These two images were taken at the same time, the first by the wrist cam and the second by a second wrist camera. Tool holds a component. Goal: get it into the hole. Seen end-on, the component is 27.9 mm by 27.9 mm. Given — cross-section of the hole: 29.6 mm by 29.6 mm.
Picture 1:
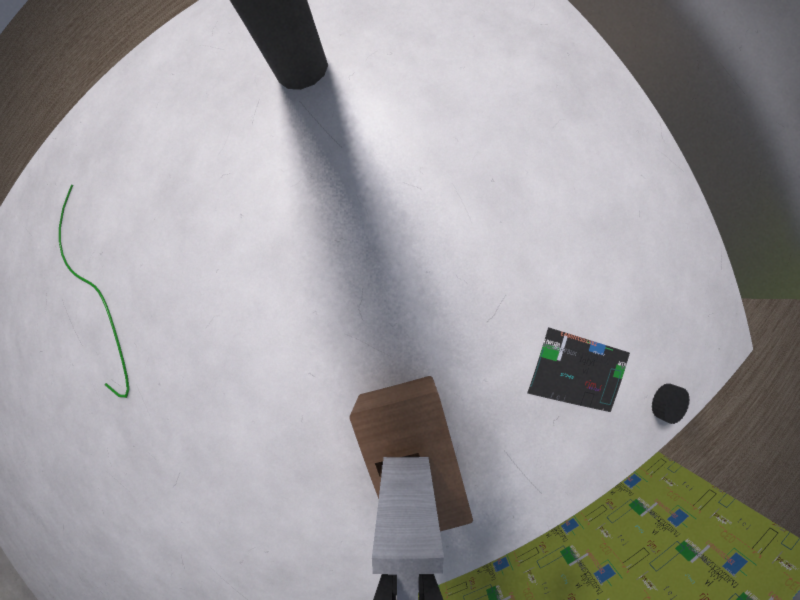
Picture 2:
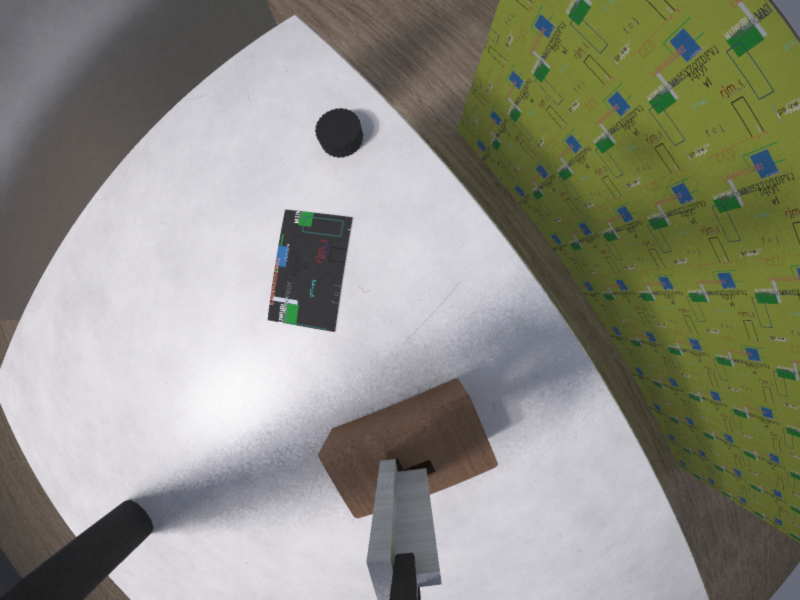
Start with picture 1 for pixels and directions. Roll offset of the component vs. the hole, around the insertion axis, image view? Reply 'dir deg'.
cw 16
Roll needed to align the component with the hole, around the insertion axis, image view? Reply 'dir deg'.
ccw 16
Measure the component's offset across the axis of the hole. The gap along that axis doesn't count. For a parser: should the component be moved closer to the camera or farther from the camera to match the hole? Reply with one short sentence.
It should be moved farther from the camera.
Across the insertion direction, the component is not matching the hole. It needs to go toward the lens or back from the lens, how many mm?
Back from the lens, 4.2 mm.
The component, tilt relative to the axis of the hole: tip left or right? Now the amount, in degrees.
0 deg
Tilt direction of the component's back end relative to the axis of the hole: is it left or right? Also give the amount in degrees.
0 deg
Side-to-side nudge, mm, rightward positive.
-2.1 mm
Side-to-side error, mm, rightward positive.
2.1 mm
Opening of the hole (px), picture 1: [402, 476]
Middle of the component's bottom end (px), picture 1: [405, 476]
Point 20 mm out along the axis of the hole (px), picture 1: [402, 492]
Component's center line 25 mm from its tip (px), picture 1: [406, 496]
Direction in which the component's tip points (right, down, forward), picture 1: [0.00, 0.00, 1.00]
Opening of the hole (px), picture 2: [412, 473]
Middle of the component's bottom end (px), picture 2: [405, 476]
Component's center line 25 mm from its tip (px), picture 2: [405, 497]
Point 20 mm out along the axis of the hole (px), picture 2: [412, 489]
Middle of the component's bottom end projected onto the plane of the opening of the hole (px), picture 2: [405, 471]
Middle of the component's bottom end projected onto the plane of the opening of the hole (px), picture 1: [405, 471]
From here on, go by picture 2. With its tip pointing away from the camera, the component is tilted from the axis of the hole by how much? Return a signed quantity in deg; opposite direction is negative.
0
